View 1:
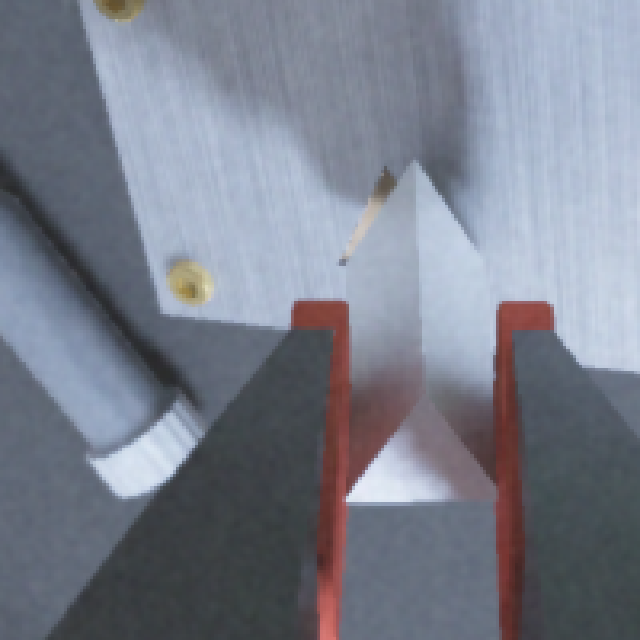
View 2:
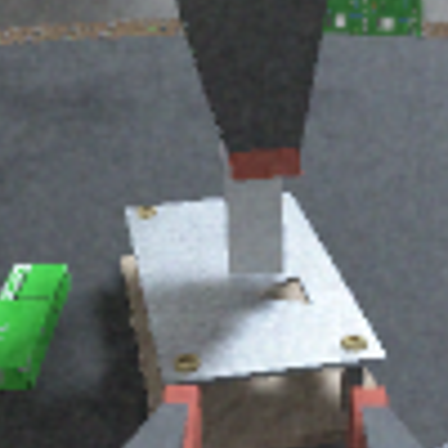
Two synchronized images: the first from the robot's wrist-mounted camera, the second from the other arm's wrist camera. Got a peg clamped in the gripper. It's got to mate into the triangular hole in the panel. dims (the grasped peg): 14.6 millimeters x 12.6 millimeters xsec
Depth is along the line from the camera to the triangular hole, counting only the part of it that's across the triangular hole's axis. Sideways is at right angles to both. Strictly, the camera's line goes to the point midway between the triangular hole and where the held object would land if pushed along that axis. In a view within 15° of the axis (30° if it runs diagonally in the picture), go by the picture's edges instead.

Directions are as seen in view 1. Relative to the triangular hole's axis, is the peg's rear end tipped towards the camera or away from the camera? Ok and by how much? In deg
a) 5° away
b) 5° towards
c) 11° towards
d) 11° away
c
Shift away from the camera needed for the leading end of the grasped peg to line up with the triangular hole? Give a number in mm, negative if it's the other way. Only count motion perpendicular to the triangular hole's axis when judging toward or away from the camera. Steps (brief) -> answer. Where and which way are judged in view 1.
View 1: tip at (414, 227), triangular hole at (395, 237)
View 2: tip at (264, 270), triangular hole at (285, 291)
Let g be the gap along the axis, d the offset away from view 1's camera, and s the offset to the right in view 1
s ≈ 1.1 mm
In view 1 it looks -1.9 mm out along the axis: 0.64 g + 0.77 d = -1.9
In view 2 it looks 4.9 mm out along the axis: 0.88 g - 0.18 d + 0.44 s = 4.9
Solving: g = 3.9 mm, d = -5.7 mm
Final answer: 5.7
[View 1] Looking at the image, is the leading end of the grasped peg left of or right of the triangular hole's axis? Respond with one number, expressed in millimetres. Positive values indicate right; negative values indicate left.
1.1
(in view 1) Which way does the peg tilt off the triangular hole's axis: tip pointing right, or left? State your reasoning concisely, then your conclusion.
Tip at (414, 227)
30 mm back along its center line: (422, 413)
If it were straight, that would be at (300, 401)
The difference has a component of 107.5 px right
At about 10.93 px/mm, that's 107.5 / 10.93 = 9.8 mm
Its rear end leans asin(9.8 / 30) = 19° that way, so its tip points left
Final answer: left
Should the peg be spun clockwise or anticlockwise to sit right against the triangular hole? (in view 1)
anticlockwise
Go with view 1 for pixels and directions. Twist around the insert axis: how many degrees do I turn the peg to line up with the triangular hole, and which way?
7°, counterclockwise
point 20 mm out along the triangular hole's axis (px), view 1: (324, 344)
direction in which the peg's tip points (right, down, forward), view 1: [-0.03, -0.69, 0.73]
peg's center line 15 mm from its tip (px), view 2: (261, 207)
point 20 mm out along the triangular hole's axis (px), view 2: (285, 213)
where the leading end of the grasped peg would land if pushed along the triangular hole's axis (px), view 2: (265, 285)
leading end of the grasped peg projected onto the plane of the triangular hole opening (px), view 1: (426, 208)
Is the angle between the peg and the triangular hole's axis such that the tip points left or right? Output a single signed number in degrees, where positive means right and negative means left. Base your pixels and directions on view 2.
2
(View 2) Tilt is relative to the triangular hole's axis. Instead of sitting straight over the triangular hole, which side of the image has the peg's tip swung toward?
Right
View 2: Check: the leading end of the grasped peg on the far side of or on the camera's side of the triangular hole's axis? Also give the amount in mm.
3.2 mm to the far side
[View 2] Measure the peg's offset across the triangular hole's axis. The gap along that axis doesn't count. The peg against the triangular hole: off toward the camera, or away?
away
